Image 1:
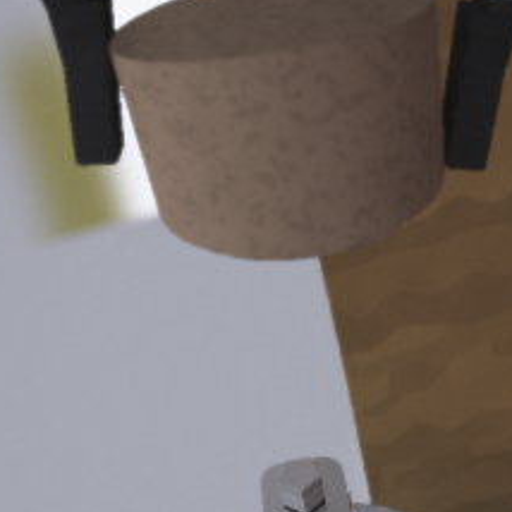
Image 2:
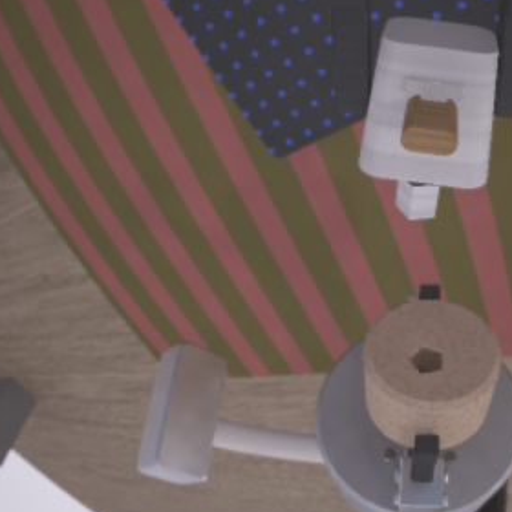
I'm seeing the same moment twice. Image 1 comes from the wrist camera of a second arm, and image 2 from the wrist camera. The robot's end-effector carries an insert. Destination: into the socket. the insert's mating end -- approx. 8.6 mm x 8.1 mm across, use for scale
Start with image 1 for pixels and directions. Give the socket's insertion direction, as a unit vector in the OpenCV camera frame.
[-0.19, -0.71, -0.68]
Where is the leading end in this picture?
(298, 473)
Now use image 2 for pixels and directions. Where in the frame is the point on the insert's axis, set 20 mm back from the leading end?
(428, 123)
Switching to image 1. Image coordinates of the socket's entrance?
(270, 195)
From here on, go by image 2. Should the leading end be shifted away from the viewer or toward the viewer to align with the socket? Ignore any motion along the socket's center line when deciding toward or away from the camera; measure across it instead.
Away
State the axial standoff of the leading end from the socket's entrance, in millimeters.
58.0 mm
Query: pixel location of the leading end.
(417, 208)
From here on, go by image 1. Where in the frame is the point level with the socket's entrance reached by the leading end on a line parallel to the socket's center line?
(245, 218)
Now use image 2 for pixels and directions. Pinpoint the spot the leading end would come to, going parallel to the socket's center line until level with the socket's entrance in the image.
(408, 368)
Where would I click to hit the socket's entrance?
(427, 359)
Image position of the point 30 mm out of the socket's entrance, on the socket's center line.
(434, 288)
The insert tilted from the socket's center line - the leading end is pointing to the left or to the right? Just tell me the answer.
Left
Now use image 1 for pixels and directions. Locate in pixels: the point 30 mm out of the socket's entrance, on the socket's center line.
(298, 347)
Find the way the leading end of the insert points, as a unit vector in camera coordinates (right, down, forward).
[-0.19, -0.66, -0.73]
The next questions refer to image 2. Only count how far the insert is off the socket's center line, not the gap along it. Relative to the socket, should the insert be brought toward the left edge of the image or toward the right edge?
It should be brought toward the right edge.
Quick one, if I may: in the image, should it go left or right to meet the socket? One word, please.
right
